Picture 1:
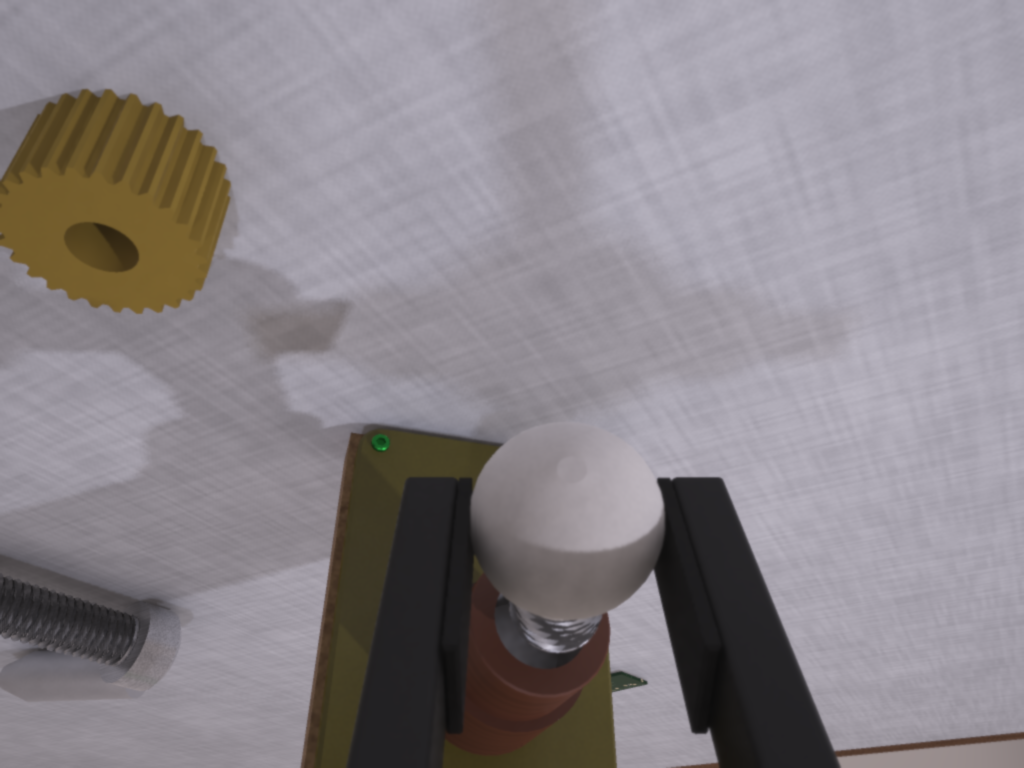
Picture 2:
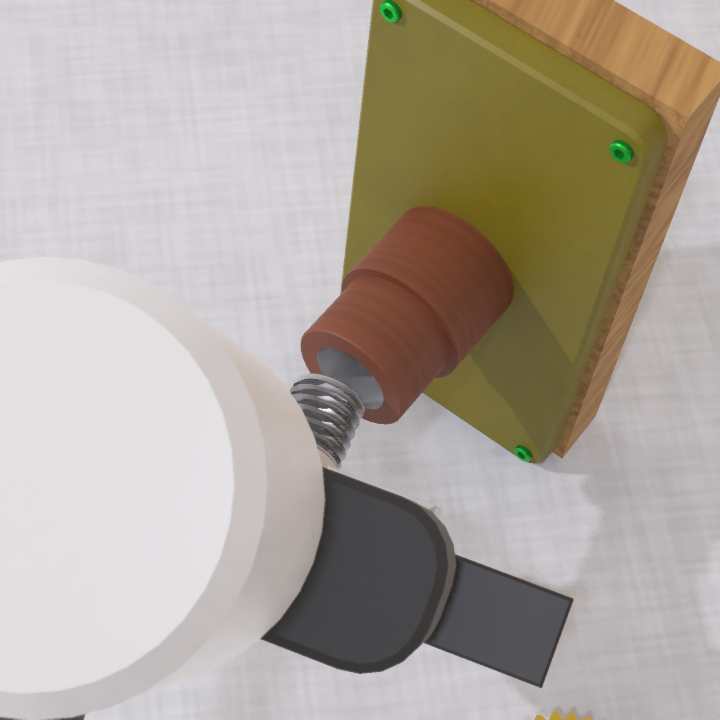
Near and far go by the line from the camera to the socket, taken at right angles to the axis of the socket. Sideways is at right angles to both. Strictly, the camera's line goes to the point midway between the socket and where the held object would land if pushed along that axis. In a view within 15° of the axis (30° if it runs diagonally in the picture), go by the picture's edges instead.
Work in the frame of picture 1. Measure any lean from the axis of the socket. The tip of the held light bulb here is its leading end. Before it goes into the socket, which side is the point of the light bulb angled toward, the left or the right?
It's angled toward the right.
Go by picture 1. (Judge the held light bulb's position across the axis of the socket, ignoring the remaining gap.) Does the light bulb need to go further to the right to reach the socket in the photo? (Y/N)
N
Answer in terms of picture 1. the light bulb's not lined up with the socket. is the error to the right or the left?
to the right
